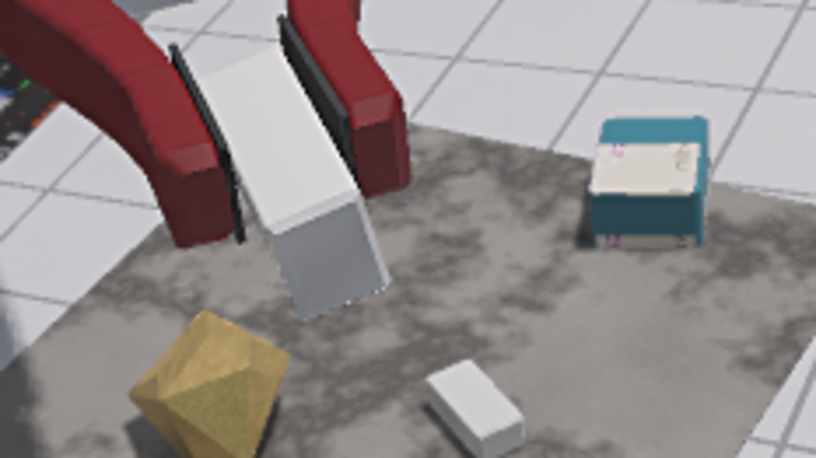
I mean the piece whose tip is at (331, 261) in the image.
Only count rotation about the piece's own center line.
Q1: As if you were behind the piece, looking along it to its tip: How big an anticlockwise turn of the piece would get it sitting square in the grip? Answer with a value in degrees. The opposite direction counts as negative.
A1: 10
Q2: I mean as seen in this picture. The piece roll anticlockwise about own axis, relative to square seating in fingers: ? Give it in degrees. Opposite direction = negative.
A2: 10
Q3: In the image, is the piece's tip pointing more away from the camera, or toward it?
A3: Toward
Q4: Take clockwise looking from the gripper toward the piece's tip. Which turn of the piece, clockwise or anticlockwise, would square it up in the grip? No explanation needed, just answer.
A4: Anticlockwise
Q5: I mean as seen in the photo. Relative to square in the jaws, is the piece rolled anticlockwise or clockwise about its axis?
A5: Anticlockwise
